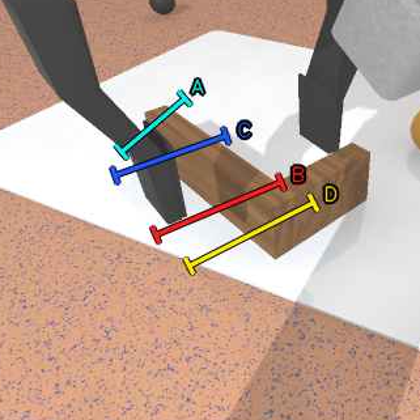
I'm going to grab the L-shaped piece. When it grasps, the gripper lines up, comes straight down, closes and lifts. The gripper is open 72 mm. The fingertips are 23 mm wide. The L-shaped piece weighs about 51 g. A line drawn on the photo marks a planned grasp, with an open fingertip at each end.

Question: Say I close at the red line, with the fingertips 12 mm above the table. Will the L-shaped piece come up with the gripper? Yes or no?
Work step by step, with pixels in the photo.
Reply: Open fingertips: (155, 235) and (281, 182)
Way in: clear.
The fingers overlap it by 22 mm from their tips.
Width at the pads: 14 mm
Once gripped, the pads press on it head-on.
Weight: about 51 g
Center of mass: (248, 179), 12 mm horizontally from the middle of where it's gripped
The pads can hold that.
Answer: Yes
